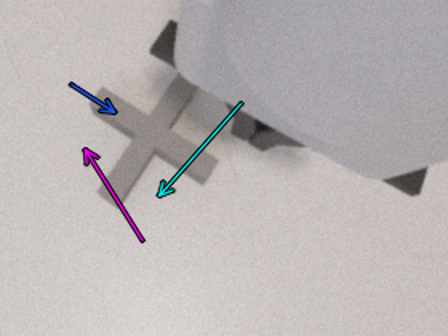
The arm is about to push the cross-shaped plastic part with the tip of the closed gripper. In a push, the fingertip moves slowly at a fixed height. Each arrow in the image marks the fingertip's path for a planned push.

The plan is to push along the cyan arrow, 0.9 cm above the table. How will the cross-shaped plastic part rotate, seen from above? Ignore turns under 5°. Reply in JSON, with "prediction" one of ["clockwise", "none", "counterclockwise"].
{"prediction": "clockwise"}
